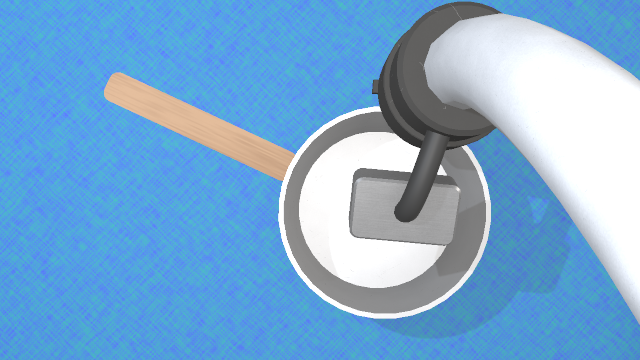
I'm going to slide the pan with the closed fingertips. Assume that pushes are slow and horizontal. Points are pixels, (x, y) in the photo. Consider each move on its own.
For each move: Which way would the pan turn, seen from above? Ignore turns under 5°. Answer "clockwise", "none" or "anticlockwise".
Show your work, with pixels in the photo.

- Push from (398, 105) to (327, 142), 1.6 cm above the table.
Center of mass: (369, 205)
Looking along the push, its line passes 5.9 cm right of the center of mass.
Pushing on the right turns it counterclockwise.
Answer: anticlockwise

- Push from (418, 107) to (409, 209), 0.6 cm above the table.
Center of mass: (369, 205)
Looking along the push, its line passes 3.4 cm left of the center of mass.
Pushing on the left turns it clockwise.
Answer: clockwise

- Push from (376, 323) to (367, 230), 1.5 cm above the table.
Center of mass: (369, 205)
Looking along the push, its line passes 0.3 cm left of the center of mass.
That leaves almost no lever to turn it.
Answer: none

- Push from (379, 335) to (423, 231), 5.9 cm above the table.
Center of mass: (369, 205)
Looking along the push, its line passes 4.1 cm right of the center of mass.
Pushing on the right turns it counterclockwise.
Answer: anticlockwise

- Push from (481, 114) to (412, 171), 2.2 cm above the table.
Center of mass: (369, 205)
Looking along the push, its line passes 0.2 cm left of the center of mass.
That leaves almost no lever to turn it.
Answer: none

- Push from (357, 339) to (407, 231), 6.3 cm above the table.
Center of mass: (369, 205)
Looking along the push, its line passes 3.0 cm right of the center of mass.
Pushing on the right turns it counterclockwise.
Answer: anticlockwise

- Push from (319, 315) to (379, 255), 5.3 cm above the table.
Center of mass: (369, 205)
Looking along the push, its line passes 2.9 cm right of the center of mass.
Pushing on the right turns it counterclockwise.
Answer: anticlockwise
